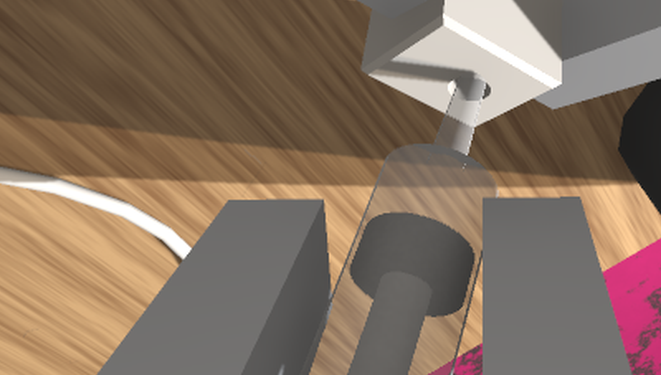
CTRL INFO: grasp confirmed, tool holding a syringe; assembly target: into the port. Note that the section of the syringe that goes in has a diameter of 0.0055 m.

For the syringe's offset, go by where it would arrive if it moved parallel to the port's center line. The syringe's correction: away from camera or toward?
Away from the camera.

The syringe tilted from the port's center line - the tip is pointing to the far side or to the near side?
Far side

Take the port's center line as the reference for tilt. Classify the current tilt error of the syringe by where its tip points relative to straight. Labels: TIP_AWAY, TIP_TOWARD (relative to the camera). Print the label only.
TIP_AWAY

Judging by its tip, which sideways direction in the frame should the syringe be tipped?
Left

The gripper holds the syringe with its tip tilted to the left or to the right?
The tip is tilted to the right.

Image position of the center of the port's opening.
(469, 89)

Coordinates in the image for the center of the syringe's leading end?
(472, 81)

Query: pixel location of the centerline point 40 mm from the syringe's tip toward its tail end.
(400, 305)

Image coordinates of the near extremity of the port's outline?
(470, 77)

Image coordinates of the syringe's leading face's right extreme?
(485, 84)

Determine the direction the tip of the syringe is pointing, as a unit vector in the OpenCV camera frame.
[0.24, -0.71, 0.67]

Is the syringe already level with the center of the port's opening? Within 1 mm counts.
Yes

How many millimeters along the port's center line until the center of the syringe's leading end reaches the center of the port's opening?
1 mm

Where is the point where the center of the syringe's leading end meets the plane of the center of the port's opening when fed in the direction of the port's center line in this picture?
(472, 78)
